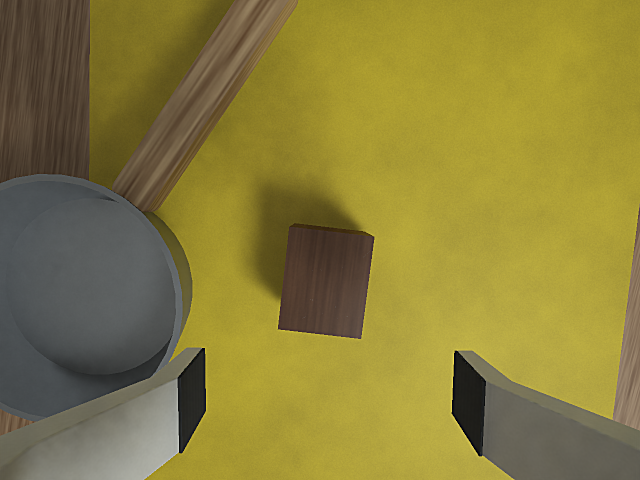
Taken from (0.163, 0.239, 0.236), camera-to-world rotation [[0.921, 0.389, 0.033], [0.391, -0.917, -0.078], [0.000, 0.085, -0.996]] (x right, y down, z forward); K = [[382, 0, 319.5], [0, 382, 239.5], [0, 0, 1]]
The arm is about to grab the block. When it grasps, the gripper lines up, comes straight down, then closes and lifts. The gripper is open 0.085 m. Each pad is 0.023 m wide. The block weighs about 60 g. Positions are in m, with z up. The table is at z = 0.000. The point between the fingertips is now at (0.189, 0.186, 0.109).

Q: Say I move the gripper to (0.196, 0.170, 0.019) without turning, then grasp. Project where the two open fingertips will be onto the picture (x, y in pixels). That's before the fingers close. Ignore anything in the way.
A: (253, 337) and (398, 339)

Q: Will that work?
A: No.

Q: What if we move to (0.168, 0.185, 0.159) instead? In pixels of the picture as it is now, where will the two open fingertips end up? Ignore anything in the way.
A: (43, 447) and (440, 451)

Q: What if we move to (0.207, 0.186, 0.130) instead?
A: (242, 435) and (534, 438)

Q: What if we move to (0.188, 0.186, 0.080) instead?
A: (223, 346) and (424, 348)
